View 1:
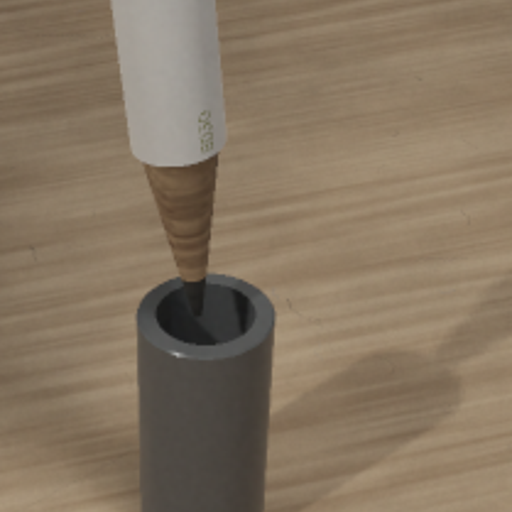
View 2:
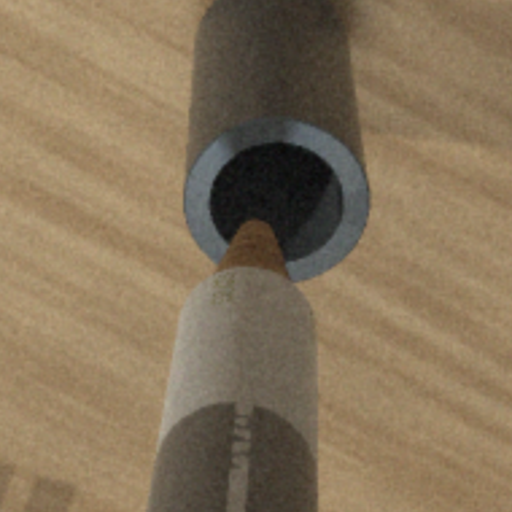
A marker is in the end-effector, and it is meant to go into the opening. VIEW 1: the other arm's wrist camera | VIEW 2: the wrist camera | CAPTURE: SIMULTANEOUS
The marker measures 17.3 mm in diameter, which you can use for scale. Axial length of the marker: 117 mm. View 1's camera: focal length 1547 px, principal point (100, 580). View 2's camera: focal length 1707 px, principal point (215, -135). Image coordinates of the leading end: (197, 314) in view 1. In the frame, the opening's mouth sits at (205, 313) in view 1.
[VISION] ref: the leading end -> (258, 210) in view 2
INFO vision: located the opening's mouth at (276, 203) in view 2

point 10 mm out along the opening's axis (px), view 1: (206, 272)
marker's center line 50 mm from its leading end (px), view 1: (171, 78)
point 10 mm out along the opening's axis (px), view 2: (277, 237)
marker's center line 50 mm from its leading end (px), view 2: (243, 379)
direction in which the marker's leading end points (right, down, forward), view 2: [0.06, -0.20, 0.98]
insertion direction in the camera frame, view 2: [0.02, -0.30, 0.95]
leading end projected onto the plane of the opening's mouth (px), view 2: (257, 205)
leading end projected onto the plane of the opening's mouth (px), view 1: (197, 320)

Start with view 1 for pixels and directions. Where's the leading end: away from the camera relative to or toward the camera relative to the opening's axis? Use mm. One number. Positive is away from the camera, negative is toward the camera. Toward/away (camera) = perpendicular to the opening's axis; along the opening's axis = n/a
-2.3

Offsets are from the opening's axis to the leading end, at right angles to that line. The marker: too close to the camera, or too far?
Too close

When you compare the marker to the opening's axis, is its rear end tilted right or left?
left

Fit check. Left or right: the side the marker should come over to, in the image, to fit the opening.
Right

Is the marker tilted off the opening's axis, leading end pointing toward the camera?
yes

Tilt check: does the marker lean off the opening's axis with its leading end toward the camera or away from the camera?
toward

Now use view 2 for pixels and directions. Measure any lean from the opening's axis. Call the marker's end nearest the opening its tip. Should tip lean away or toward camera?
toward

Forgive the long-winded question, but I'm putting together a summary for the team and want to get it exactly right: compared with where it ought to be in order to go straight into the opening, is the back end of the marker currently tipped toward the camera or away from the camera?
Toward
